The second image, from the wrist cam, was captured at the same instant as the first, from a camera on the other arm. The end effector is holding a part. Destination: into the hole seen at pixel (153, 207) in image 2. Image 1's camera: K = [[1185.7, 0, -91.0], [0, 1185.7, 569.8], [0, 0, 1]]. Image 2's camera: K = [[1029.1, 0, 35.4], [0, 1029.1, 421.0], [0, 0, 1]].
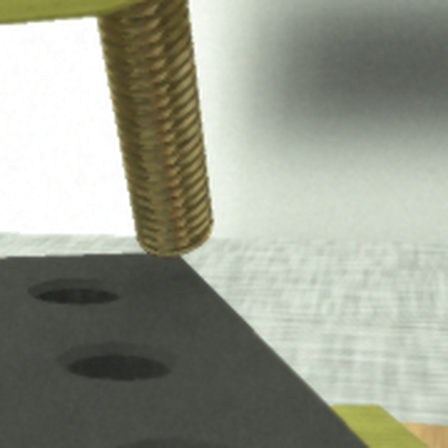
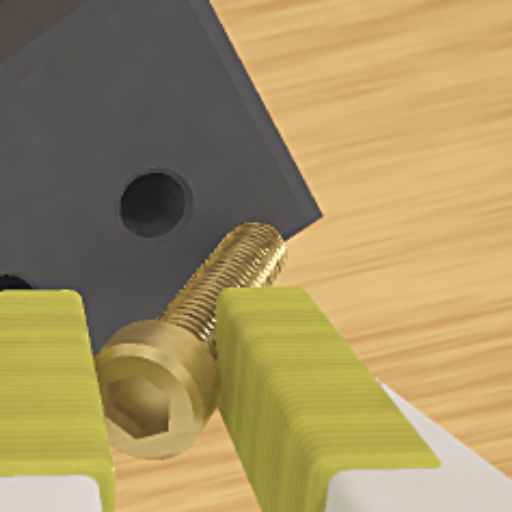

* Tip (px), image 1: (174, 231)
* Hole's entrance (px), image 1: (78, 290)
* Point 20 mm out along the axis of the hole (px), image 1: (86, 68)
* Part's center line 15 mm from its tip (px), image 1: (156, 108)
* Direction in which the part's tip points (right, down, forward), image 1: [0.29, 0.52, 0.81]
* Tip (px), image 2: (255, 251)
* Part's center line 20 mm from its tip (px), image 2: (206, 316)
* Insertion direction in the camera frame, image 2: [-0.13, -0.50, 0.85]
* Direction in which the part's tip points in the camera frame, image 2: [0.43, -0.48, 0.76]
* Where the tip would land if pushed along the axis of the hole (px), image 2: (246, 240)
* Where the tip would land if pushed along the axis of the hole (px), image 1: (171, 269)

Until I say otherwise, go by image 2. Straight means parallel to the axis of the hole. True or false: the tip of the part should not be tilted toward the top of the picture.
True

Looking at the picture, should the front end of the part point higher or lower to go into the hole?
lower

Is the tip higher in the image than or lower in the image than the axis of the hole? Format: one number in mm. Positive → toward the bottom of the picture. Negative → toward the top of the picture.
4.8

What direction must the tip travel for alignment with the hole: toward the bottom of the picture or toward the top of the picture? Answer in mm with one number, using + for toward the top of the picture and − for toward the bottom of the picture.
4.8
